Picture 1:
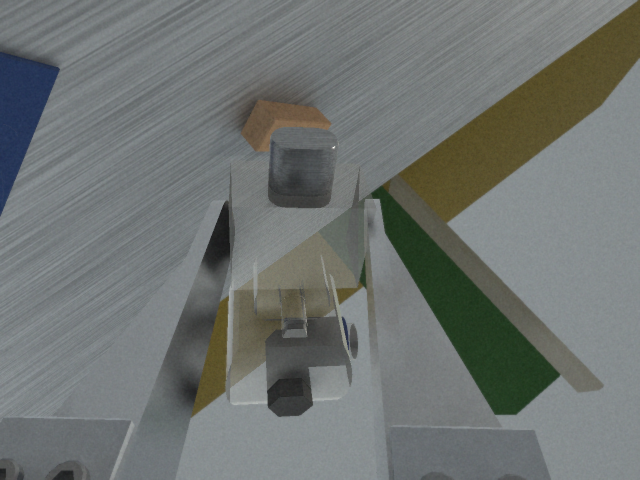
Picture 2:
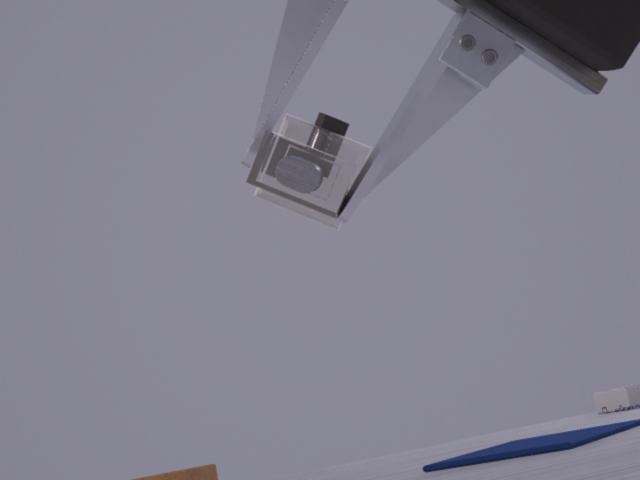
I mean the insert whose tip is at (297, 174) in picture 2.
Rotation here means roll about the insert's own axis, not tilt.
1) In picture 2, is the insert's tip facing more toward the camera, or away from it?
Toward
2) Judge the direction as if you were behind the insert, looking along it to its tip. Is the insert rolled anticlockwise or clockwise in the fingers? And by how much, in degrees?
9 degrees clockwise
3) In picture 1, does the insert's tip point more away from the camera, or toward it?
Toward
